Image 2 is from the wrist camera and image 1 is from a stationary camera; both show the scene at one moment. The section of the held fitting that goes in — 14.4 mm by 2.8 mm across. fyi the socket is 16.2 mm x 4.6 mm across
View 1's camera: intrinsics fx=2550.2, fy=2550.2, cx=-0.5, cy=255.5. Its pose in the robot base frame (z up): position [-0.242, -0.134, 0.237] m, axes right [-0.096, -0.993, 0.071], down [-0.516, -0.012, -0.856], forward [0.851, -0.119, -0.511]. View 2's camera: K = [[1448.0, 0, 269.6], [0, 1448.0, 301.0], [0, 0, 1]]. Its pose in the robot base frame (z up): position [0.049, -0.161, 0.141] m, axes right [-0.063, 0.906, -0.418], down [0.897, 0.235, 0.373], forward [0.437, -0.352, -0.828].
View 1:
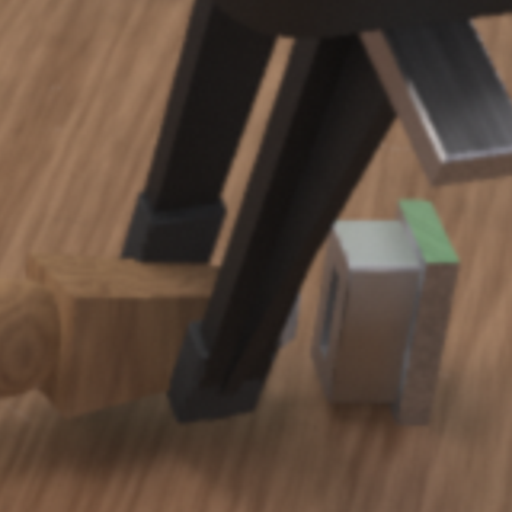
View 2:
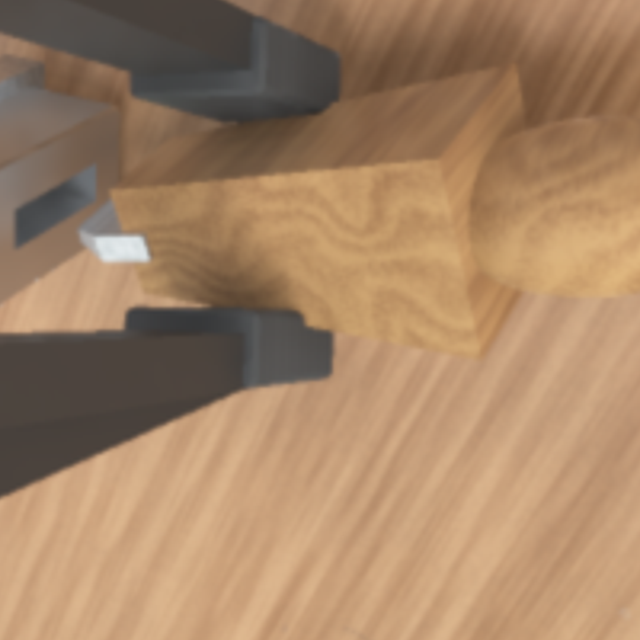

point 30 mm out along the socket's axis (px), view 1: (152, 310)
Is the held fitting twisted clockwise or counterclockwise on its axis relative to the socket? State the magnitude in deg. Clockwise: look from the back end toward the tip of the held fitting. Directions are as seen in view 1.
counterclockwise, 9 degrees
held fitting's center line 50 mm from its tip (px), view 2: (549, 207)
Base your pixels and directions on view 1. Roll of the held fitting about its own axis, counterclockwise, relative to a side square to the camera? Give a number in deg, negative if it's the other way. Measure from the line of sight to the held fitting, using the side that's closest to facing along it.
-25
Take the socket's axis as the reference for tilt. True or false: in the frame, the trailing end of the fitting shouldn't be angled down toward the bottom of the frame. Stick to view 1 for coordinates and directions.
True
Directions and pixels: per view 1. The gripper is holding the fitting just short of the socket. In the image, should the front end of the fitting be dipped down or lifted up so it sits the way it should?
down
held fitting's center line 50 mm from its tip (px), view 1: (18, 336)
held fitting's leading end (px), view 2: (101, 216)
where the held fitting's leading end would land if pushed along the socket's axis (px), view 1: (329, 311)
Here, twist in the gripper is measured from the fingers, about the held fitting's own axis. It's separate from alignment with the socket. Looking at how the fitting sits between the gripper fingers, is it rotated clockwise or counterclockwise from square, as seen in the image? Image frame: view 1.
Counterclockwise
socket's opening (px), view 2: (56, 205)
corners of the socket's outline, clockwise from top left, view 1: (333, 263), (339, 277), (325, 360), (320, 345)
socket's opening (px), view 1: (329, 311)
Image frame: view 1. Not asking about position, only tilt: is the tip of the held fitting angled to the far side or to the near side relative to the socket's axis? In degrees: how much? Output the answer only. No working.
far side, 15 degrees
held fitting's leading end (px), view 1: (296, 311)
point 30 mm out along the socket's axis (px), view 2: (309, 268)
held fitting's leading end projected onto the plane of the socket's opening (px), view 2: (56, 205)
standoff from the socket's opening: 0.57 cm
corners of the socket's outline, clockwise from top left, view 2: (14, 209), (95, 163), (95, 201), (15, 250)
